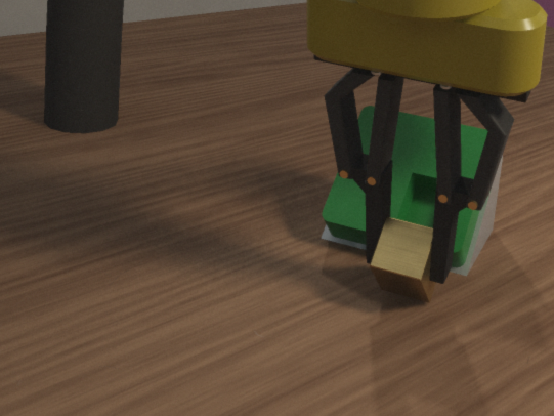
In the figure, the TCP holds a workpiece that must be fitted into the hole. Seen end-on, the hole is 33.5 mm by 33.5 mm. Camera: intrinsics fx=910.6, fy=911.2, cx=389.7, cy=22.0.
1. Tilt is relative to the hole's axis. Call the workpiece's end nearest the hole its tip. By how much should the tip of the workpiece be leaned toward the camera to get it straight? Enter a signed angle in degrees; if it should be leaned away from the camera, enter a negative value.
2°

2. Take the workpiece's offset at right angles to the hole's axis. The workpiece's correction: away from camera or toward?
Away from the camera.

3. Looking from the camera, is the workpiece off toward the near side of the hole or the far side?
Near side

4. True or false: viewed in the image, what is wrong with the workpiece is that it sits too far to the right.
False
